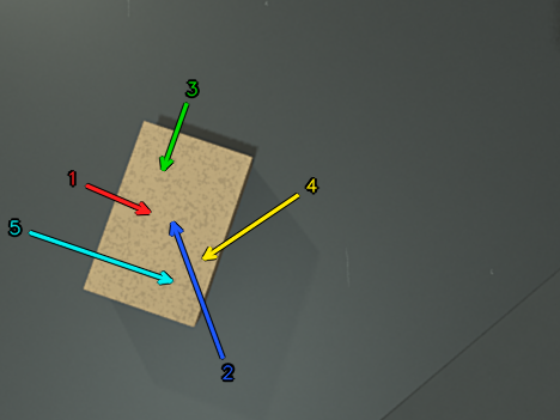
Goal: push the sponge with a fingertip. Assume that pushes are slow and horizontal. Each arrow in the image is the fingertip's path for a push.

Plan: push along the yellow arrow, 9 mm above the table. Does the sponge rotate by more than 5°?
Yes
